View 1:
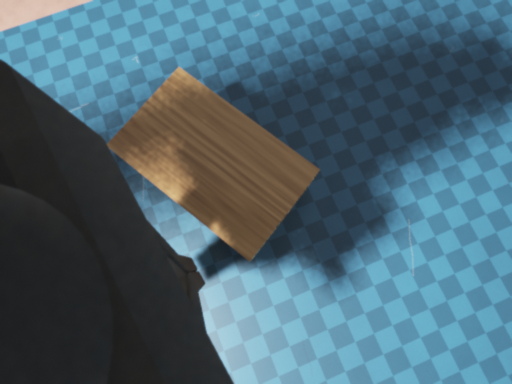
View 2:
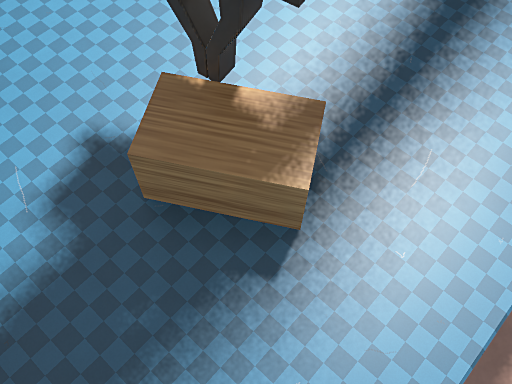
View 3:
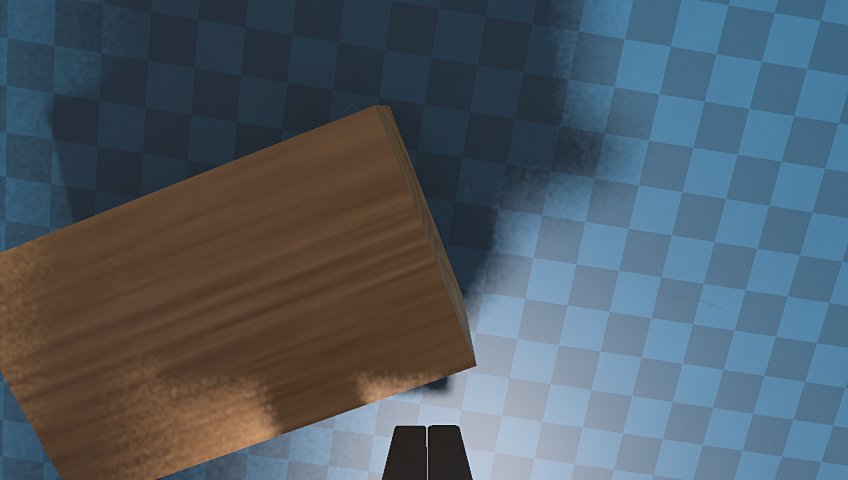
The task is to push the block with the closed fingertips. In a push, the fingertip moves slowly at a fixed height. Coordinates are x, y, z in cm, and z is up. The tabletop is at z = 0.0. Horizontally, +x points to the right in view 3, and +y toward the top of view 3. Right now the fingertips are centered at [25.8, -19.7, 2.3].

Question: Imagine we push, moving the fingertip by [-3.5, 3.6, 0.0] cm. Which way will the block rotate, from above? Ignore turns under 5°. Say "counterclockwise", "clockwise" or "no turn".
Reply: no turn
